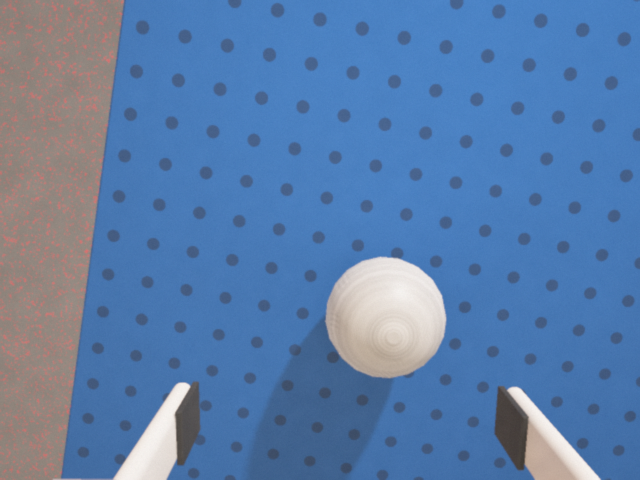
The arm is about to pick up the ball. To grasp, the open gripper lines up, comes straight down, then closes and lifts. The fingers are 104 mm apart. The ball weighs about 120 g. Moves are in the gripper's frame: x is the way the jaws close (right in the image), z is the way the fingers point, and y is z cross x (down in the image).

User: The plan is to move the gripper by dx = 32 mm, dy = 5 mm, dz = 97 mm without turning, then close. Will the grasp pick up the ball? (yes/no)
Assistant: no

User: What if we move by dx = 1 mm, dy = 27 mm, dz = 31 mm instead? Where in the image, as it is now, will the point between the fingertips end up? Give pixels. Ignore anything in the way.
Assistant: [343, 430]

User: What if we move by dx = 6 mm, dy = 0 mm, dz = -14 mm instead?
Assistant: [369, 430]

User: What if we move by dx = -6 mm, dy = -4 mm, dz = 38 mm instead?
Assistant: [330, 353]

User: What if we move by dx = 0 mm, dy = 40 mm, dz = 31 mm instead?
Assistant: [341, 456]

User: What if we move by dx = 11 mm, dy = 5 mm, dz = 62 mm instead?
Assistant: [364, 352]

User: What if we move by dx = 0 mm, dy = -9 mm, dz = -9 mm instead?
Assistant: [349, 397]

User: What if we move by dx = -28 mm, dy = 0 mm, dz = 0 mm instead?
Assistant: [269, 406]

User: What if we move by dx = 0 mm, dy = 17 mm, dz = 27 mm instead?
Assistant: [343, 411]
